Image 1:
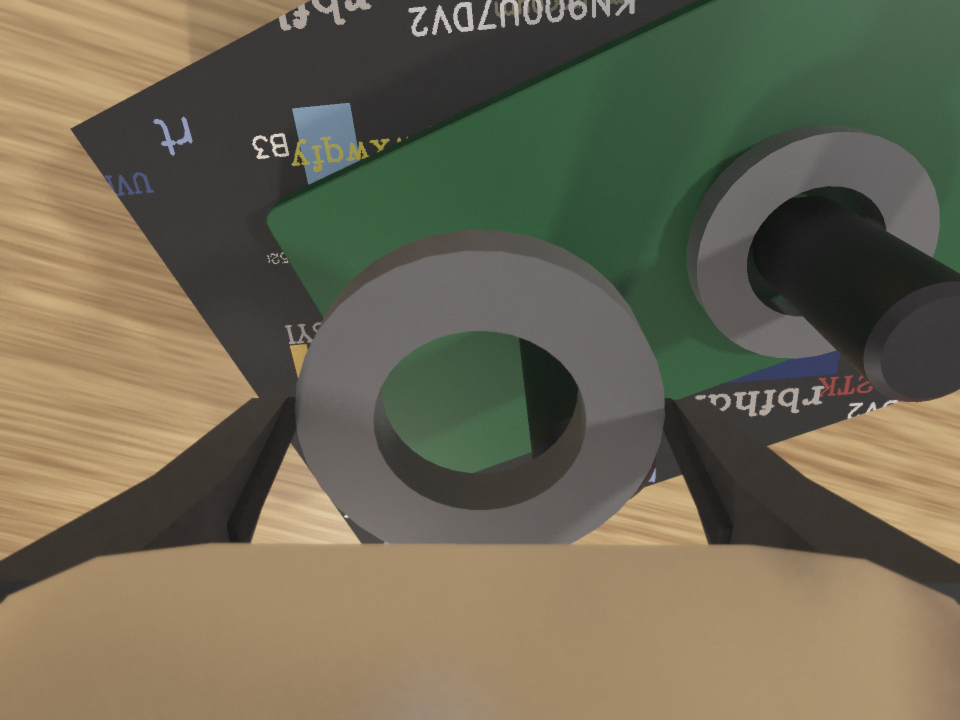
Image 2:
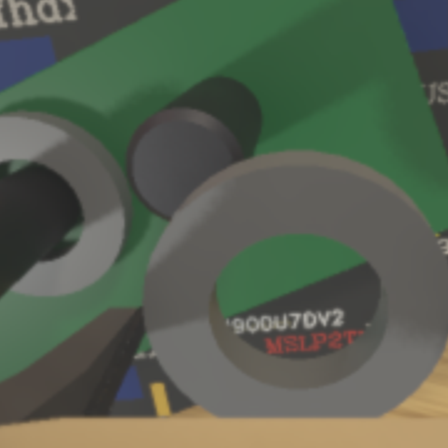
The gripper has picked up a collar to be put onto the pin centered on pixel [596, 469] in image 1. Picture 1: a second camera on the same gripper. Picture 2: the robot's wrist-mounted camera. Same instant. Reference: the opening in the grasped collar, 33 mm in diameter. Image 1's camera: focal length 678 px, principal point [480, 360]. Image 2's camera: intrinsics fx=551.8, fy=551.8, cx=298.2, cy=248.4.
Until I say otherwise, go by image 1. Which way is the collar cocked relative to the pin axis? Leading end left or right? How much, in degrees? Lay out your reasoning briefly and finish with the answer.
Leading end at [479, 394]
10 mm back along its center line: [479, 427]
If it were straight, that would be at [479, 427]
The difference has a component of 0.1 px right
At about 6.42 px/mm, that's 0.1 / 6.42 = 0.0 mm
Its rear end leans asin(0.0 / 10) = 0° that way
So: 0°
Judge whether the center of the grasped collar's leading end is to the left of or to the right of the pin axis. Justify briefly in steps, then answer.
Leading end at [479, 394], pin at [596, 469]
Gap along the axis ≈ 8.5 mm
Pushed straight on, it lands at [479, 369]
Its miss has a component of 101.1 px left
Scale that way ≈ 5.36 px/mm
Offset = 101.1 / 5.36 = 18.9 mm
So: Left
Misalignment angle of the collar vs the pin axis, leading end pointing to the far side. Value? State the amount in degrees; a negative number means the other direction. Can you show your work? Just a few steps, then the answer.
Leading end at [479, 394]
10 mm back along its center line: [479, 427]
If it were straight, that would be at [479, 427]
The difference has a component of 0.4 px to the near side
At about 5.41 px/mm, that's 0.4 / 5.41 = 0.1 mm
Its rear end leans asin(0.1 / 10) = 1° that way, so its leading end points to the far side
So: 1
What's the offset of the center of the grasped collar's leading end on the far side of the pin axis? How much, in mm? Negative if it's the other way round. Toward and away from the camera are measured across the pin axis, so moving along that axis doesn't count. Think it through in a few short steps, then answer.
Image 1: leading end at [479, 394], pin at [596, 469]
Image 2: leading end at [298, 290], pin at [184, 172]
Let g be the gap along the axis, d the offset away from image 1's camera, and s the offset to the right in image 1
s ≈ -18.8 mm
In image 1 it looks -16.2 mm out along the axis: 0.62 g + 0.78 d + 0.09 s = -16.2
In image 2 it looks 6.2 mm out along the axis: 0.33 g - 0.64 d + 0.69 s = 6.2
Solving: g = 8.7 mm, d = -25.5 mm
So: -25.5
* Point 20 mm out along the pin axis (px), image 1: [614, 541]
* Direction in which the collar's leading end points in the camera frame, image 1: [0.00, -0.46, 0.89]
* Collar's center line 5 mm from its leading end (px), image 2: [298, 303]
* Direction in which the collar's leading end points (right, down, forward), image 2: [0.00, -0.40, 0.91]
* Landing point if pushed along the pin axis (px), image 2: [298, 272]
